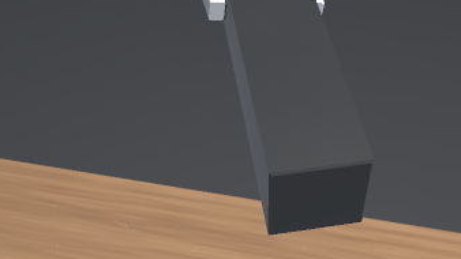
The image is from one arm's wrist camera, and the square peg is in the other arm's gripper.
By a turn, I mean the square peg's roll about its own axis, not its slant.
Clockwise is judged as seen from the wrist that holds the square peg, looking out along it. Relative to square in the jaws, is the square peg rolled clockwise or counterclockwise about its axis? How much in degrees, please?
Clockwise, 8 deg

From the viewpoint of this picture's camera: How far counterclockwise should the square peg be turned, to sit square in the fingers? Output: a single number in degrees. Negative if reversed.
-8

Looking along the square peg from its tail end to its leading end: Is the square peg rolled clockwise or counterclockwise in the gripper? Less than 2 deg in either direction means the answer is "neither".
Clockwise

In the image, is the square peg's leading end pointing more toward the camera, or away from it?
Toward
